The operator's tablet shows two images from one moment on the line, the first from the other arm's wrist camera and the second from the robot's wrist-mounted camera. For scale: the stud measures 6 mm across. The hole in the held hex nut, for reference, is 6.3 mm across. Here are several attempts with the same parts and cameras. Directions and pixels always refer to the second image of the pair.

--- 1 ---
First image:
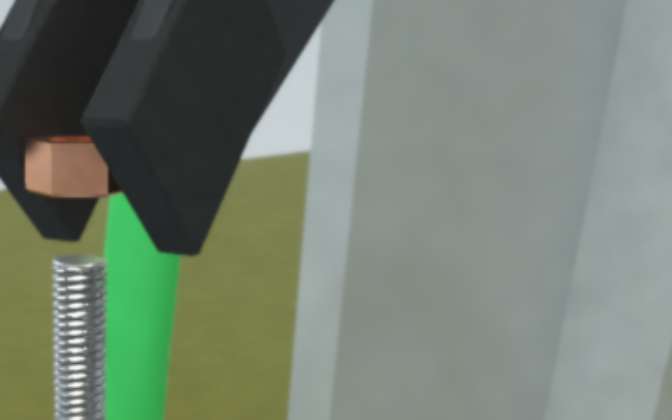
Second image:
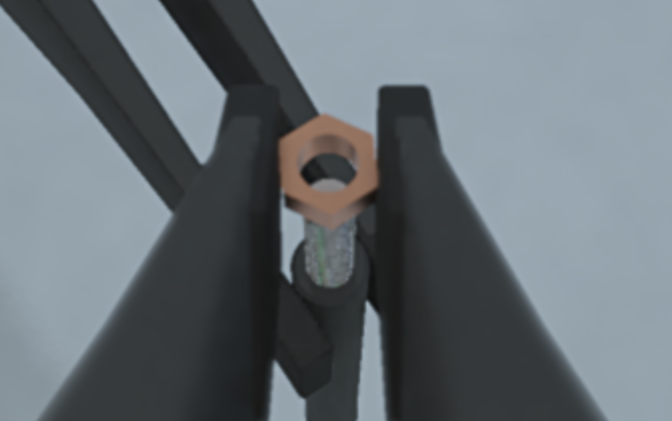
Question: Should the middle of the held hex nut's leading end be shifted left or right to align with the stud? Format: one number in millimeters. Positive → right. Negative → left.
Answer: 0.0
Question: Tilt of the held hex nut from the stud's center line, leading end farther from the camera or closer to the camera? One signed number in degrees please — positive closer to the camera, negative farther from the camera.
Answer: 0
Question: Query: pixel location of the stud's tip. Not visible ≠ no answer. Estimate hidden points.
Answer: (328, 203)
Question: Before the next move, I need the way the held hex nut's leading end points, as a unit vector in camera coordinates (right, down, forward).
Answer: [0.02, 0.40, 0.92]

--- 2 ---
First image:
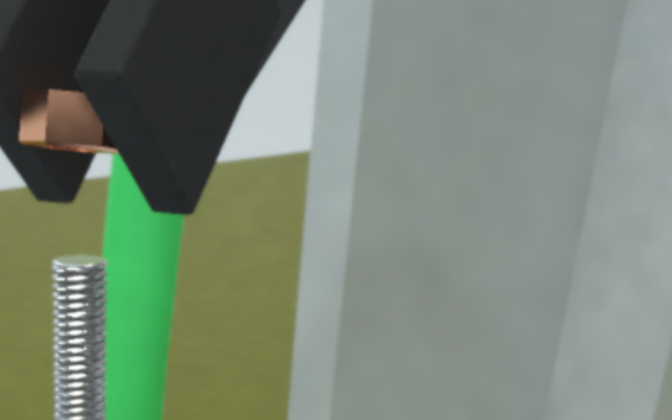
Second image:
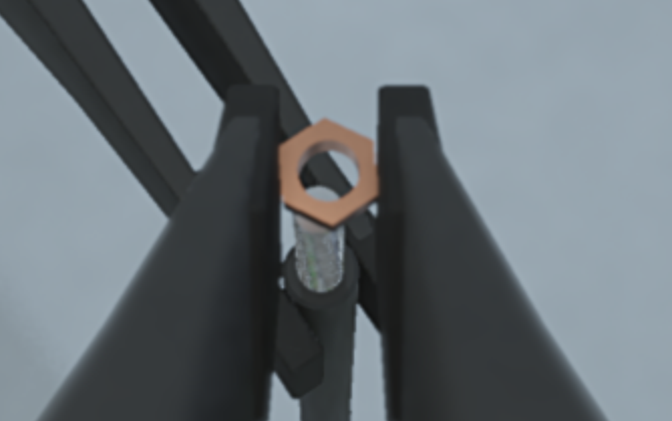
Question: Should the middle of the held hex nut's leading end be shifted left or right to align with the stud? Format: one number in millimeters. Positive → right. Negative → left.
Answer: -1.2
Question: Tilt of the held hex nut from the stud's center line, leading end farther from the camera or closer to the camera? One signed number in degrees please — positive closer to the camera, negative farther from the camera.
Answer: -9
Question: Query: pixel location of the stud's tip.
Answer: (318, 210)
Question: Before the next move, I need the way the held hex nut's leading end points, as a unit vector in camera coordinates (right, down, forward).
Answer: [0.02, 0.25, 0.97]
